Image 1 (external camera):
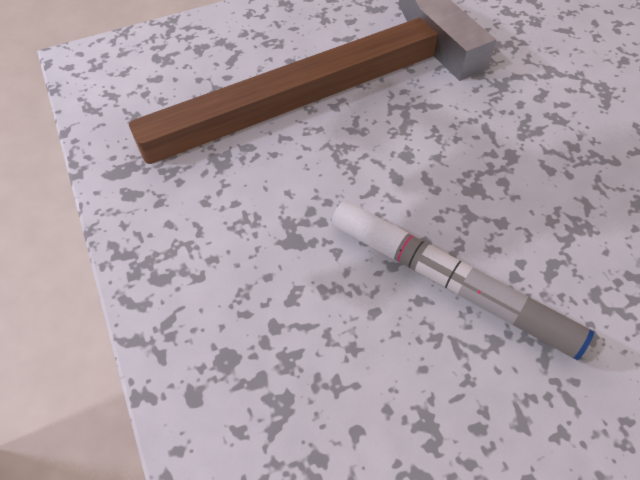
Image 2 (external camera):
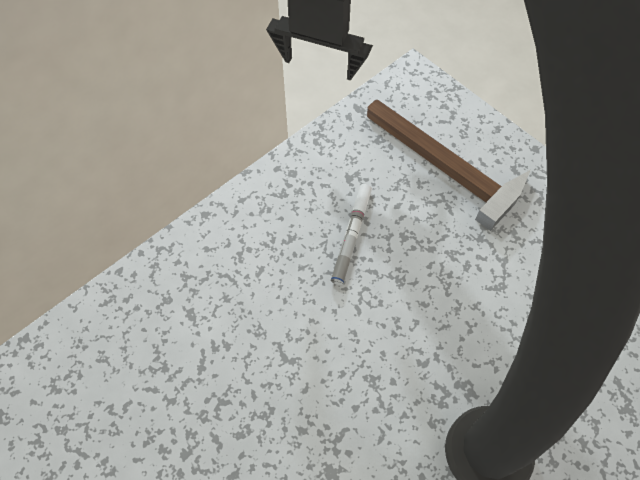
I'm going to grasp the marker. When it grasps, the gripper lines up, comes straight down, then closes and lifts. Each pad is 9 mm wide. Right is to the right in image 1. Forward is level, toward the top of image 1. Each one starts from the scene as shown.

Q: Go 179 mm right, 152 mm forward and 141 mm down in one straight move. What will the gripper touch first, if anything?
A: The hammer

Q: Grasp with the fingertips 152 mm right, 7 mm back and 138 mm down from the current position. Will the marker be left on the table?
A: No.

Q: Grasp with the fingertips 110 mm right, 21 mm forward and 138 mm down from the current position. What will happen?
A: It's held firmly, and lifts cleanly.

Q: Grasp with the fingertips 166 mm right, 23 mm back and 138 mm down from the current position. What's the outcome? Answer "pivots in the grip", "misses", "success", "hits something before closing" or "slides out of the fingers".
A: success

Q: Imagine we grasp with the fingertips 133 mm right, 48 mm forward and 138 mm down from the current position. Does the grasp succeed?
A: No.

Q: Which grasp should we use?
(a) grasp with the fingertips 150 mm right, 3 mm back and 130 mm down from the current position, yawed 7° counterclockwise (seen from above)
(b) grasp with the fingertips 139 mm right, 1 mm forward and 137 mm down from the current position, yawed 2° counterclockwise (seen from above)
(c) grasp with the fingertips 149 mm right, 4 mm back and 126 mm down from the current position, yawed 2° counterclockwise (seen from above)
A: (b)

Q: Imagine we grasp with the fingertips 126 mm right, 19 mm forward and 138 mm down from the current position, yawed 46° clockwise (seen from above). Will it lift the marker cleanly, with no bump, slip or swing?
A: Yes

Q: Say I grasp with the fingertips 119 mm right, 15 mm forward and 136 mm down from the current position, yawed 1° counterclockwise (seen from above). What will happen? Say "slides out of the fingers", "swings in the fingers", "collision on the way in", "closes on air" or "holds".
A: holds
